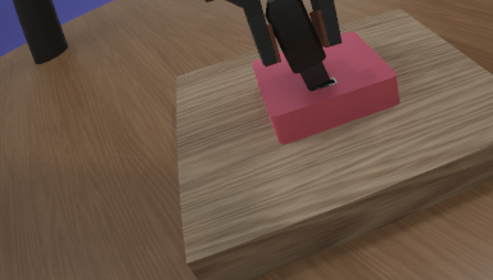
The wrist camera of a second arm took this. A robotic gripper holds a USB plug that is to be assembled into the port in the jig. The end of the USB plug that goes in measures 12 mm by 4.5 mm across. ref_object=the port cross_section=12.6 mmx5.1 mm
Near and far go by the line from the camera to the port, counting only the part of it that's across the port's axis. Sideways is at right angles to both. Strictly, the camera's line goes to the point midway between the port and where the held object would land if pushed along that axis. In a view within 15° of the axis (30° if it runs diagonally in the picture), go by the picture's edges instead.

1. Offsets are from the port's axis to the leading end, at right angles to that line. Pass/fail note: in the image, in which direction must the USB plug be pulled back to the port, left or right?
Right
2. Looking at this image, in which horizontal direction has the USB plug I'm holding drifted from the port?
To the left.
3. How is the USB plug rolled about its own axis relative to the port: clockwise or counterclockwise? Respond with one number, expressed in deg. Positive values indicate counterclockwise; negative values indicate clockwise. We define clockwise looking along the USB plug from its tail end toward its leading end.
0
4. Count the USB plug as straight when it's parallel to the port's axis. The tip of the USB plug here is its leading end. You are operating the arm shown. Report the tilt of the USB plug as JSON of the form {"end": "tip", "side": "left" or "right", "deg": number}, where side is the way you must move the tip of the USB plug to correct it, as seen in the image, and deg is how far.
{"end": "tip", "side": "left", "deg": 11}
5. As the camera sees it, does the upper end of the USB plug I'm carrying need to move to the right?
Yes
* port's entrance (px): (322, 84)
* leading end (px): (318, 83)
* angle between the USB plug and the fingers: 22°
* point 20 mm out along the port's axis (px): (314, 48)
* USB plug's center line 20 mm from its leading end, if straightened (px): (310, 46)
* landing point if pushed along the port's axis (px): (319, 85)
